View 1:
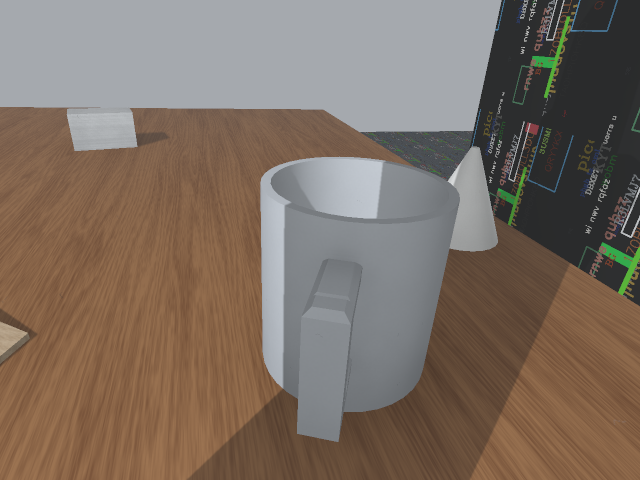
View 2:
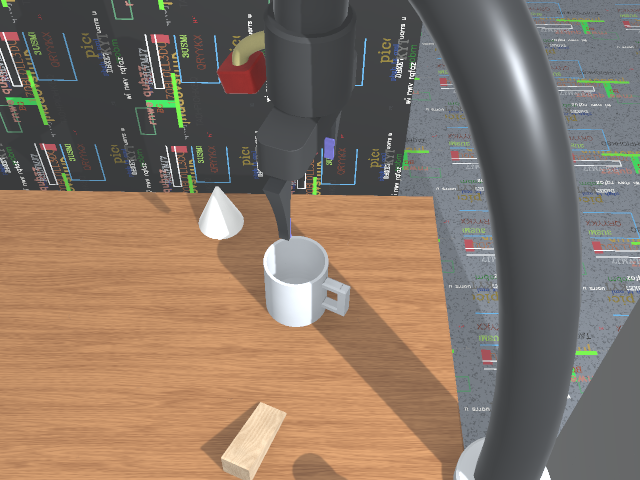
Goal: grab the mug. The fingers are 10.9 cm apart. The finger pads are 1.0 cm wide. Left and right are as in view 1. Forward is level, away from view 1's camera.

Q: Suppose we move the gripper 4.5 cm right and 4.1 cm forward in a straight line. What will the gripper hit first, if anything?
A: Nothing
